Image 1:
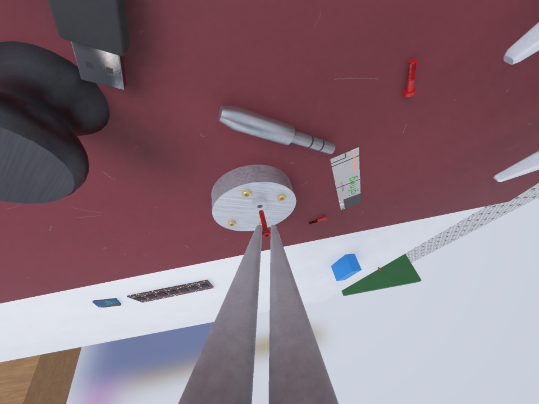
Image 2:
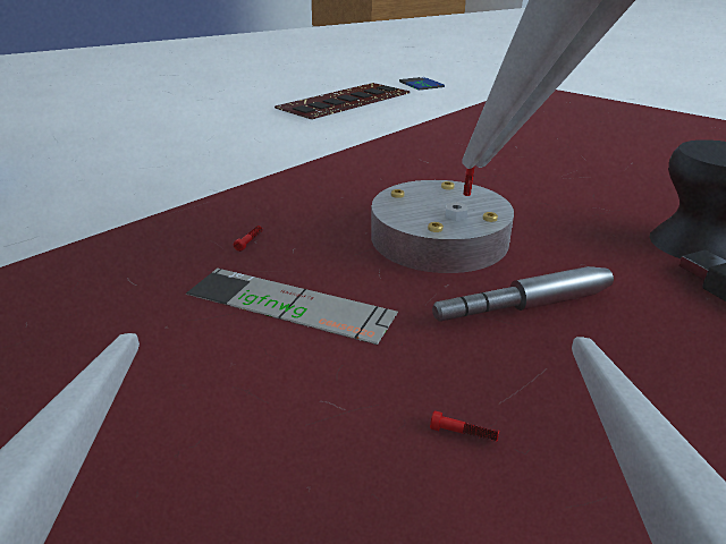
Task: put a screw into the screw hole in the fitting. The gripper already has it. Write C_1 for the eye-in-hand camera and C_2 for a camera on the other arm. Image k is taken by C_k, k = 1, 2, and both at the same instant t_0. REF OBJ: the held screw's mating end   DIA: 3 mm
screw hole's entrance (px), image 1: [260, 206]
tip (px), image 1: [261, 211]
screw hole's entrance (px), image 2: [456, 206]
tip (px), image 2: [466, 194]
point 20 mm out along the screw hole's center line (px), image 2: [461, 156]
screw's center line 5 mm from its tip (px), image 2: [468, 182]
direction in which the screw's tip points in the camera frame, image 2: [-0.02, 0.83, 0.56]
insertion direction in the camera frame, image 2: [0.00, 0.86, 0.52]
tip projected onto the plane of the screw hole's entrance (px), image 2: [465, 209]
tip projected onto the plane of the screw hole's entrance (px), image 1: [259, 203]

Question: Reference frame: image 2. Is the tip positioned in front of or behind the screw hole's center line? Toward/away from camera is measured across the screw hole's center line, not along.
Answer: in front

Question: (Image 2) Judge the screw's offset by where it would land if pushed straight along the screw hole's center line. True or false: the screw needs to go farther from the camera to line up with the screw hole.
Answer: True

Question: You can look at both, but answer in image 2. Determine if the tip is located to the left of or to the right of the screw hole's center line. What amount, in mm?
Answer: right, 3.3 mm

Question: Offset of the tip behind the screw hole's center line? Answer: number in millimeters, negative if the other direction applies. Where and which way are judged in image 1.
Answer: -3.8
